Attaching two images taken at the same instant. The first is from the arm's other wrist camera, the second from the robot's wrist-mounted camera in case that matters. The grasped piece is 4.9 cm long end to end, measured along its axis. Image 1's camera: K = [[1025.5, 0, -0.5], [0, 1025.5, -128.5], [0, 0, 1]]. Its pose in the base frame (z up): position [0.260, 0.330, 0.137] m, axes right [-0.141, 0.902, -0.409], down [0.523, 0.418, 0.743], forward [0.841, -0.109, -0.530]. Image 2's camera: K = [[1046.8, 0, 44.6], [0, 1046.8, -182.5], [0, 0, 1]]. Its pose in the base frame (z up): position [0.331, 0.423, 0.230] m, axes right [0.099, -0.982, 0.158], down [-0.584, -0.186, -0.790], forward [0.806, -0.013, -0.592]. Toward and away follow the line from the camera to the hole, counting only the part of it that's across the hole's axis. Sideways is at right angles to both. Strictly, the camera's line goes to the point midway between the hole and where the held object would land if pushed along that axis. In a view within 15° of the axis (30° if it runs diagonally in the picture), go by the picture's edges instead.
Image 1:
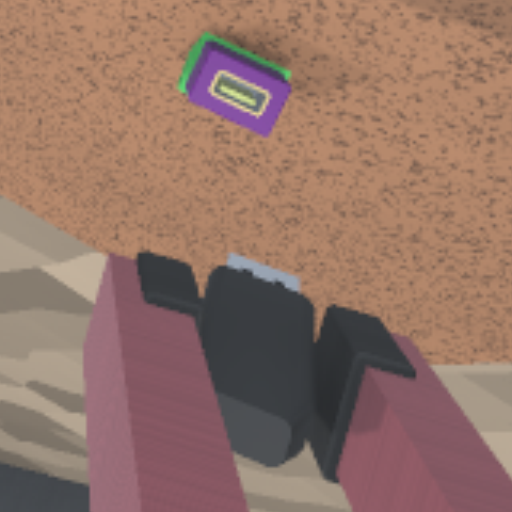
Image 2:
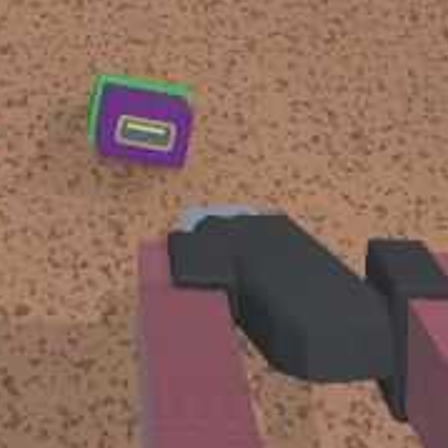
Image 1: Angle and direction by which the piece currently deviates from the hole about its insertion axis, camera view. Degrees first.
10° counterclockwise
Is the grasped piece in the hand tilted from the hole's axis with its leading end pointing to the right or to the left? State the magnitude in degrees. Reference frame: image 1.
10° right
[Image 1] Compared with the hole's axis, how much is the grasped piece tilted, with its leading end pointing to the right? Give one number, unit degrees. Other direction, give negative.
10
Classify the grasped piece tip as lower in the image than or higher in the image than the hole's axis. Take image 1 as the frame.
Lower
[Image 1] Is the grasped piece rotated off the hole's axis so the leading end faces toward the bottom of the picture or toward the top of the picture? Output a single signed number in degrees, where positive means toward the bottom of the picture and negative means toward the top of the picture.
0
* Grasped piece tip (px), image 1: [261, 276]
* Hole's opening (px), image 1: [239, 93]
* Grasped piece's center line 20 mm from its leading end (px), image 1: [254, 328]
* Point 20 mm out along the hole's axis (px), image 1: [248, 113]
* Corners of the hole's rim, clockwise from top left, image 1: [220, 72], [267, 95], [258, 113], [212, 91]
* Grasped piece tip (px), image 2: [216, 218]
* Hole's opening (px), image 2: [145, 133]
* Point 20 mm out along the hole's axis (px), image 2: [154, 159]
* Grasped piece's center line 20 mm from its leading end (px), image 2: [261, 264]
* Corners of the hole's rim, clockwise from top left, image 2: [122, 118], [172, 127], [168, 148], [118, 138]
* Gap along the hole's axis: 87.3 mm
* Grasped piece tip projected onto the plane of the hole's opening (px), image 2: [154, 84]
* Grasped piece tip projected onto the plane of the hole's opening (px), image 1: [218, 136]
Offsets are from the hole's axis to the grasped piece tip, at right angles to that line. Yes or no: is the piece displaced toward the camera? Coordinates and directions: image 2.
Yes
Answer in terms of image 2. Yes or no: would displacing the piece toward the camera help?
No
